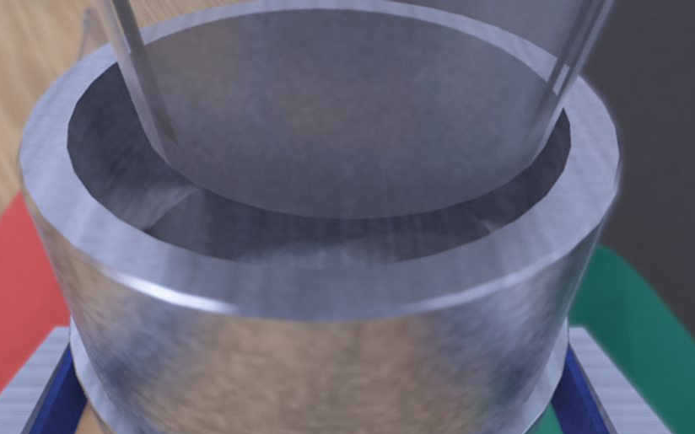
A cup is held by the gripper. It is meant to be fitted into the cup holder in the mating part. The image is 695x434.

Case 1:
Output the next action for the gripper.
It's lined up and straight, so guide it straight in.
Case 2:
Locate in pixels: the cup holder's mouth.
(318, 101)
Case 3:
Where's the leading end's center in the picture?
(344, 92)
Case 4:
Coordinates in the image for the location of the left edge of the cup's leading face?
(146, 90)
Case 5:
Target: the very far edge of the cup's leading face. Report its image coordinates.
(343, 13)
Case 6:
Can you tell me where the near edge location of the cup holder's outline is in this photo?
(310, 269)
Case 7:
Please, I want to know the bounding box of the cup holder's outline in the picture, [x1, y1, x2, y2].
[68, 9, 569, 267]
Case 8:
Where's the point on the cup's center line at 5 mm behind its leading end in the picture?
(346, 32)
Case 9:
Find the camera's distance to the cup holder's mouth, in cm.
5.3 cm
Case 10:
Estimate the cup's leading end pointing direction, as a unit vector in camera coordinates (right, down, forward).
[0.01, 0.73, 0.68]
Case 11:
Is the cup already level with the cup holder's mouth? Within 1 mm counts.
yes
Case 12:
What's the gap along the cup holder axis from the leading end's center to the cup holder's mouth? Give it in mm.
0.7 mm
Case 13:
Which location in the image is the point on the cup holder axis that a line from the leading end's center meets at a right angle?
(318, 93)
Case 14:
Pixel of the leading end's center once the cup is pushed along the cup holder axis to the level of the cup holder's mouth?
(344, 99)
